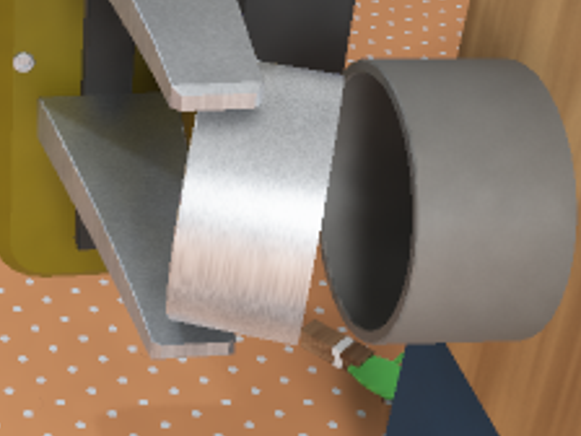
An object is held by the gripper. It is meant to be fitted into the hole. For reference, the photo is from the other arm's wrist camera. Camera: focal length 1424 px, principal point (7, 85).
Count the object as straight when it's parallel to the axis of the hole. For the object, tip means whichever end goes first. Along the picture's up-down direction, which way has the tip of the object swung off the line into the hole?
Downward
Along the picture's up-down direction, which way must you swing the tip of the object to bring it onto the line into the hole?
Upward
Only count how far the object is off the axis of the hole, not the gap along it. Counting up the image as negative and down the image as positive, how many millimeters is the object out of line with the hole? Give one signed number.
+1.5 mm
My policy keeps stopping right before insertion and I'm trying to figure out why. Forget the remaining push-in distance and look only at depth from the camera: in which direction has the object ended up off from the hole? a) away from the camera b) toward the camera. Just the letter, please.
b
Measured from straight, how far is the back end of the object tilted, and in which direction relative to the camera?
18°, away from the camera
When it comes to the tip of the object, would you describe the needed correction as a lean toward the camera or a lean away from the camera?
Away
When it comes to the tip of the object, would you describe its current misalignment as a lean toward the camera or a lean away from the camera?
Toward
